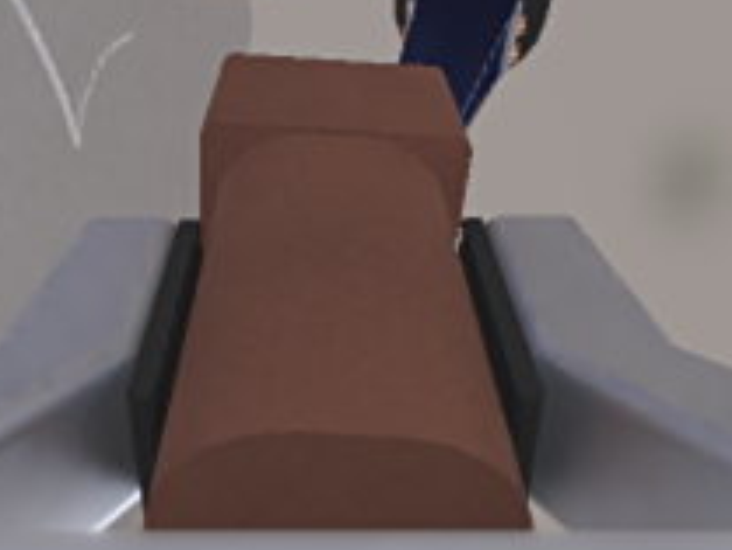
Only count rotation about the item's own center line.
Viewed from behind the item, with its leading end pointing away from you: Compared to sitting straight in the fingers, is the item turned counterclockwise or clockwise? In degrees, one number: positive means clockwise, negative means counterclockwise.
4

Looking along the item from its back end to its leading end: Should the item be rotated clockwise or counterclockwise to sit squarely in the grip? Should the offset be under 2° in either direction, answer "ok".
counterclockwise

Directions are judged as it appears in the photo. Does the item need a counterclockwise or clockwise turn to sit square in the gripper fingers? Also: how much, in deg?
4° counterclockwise
